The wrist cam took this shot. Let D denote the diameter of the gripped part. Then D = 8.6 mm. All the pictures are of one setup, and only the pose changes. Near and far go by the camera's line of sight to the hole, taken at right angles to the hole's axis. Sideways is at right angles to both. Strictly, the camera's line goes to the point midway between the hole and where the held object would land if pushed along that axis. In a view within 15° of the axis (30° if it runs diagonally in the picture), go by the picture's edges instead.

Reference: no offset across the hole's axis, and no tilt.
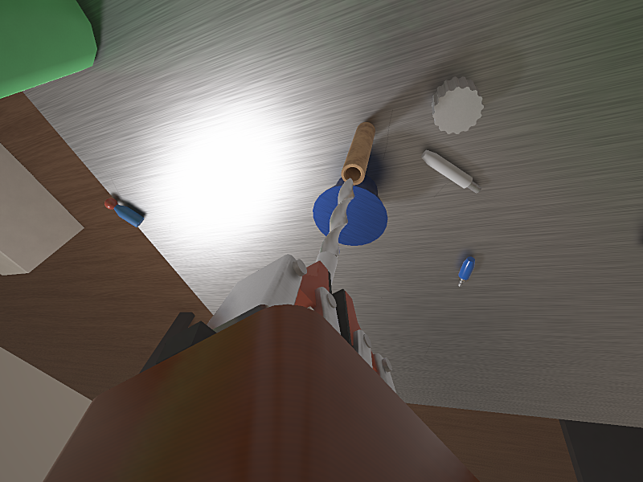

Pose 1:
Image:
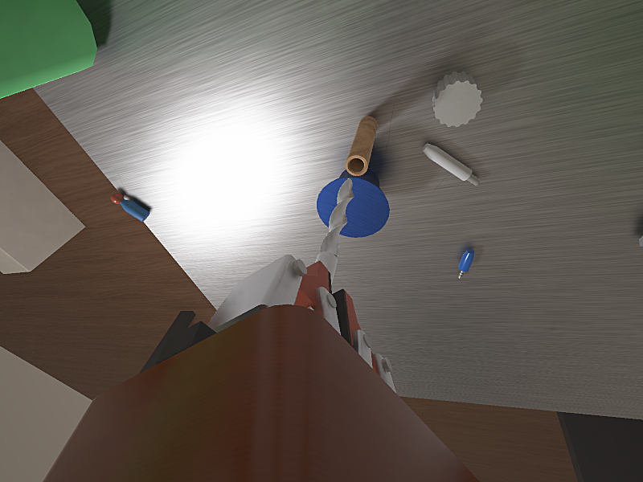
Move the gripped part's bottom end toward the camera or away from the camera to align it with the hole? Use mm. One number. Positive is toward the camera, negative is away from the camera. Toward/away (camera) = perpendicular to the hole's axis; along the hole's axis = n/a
1.0

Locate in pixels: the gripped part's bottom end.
(348, 185)

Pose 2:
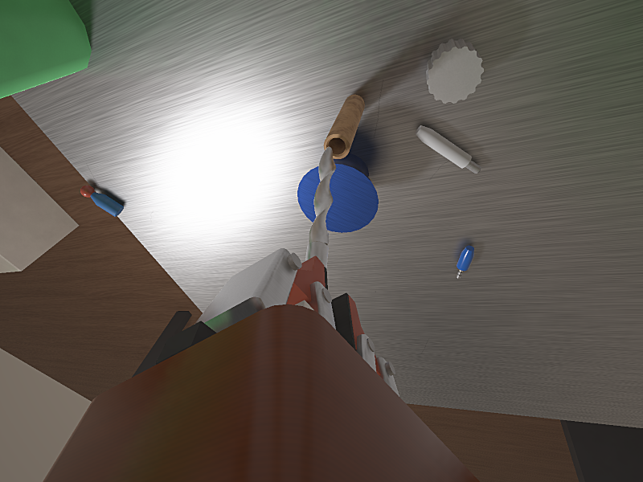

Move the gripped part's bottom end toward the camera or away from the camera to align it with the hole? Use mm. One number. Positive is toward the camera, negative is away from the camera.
3.1

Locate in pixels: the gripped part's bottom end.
(329, 153)

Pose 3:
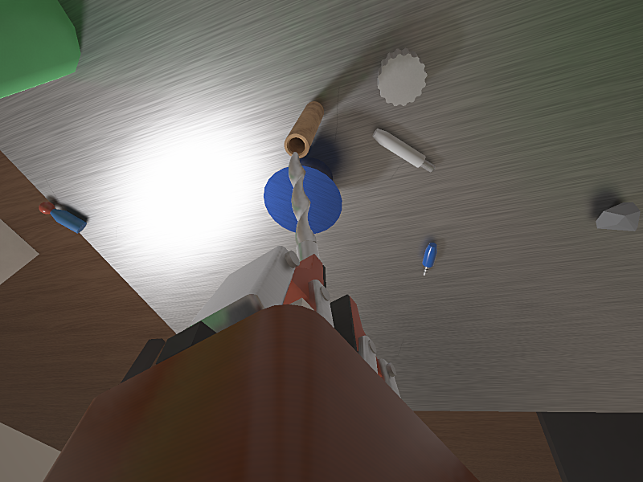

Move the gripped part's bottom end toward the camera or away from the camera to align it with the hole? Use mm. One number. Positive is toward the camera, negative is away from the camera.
1.7

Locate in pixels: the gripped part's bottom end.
(295, 158)

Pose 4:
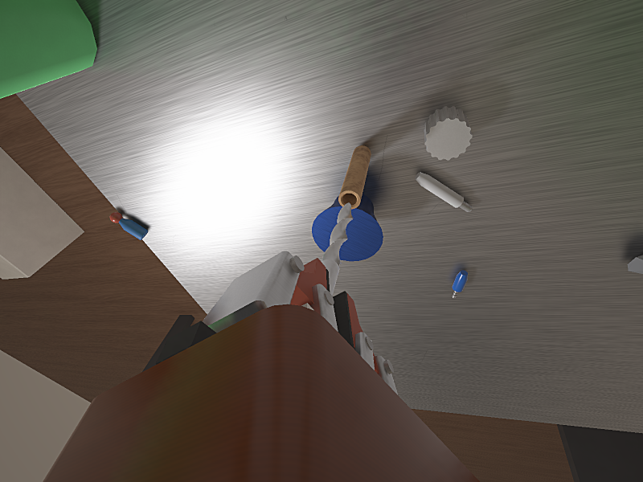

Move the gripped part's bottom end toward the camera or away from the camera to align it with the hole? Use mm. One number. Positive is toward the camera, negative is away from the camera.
-1.5

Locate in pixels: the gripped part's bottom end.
(348, 209)

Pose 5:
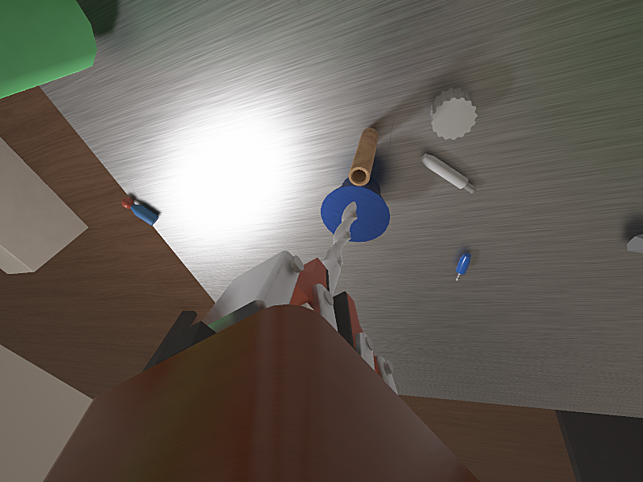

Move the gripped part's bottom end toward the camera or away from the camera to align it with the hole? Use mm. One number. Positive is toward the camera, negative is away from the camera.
3.5

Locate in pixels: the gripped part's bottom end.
(353, 208)

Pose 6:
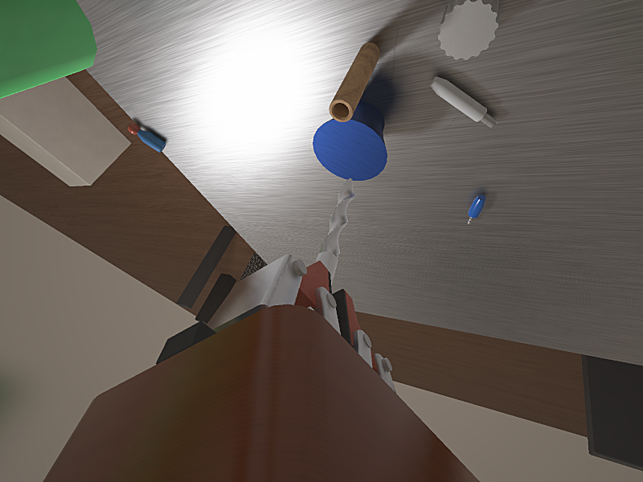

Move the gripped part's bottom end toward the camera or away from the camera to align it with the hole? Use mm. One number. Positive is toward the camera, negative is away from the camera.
16.3

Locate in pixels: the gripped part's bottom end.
(349, 184)

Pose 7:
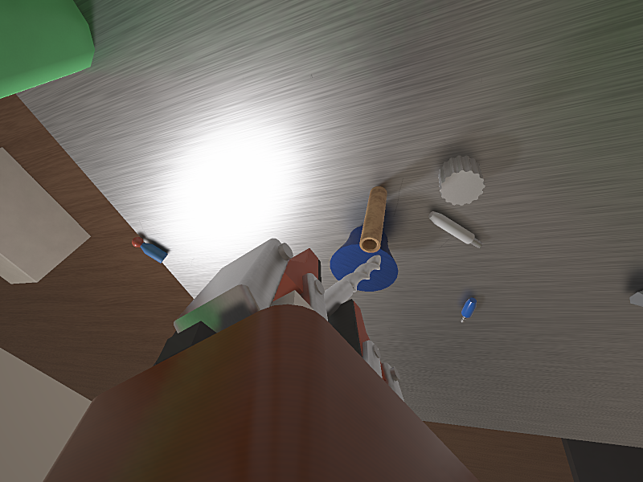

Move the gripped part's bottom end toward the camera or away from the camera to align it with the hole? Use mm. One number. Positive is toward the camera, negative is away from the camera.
-3.4

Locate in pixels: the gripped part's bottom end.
(377, 261)
